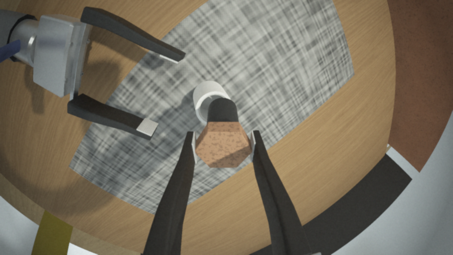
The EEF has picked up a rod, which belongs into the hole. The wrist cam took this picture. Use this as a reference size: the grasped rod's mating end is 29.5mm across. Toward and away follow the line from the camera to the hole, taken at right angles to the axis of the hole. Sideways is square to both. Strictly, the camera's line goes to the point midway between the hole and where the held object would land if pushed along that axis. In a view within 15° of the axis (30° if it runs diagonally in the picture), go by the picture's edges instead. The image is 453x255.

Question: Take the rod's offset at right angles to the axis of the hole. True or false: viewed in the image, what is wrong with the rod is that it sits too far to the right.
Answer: True
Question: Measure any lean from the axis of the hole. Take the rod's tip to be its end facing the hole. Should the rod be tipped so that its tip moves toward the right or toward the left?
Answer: Its tip should move toward the left.
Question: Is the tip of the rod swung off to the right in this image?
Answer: Yes.
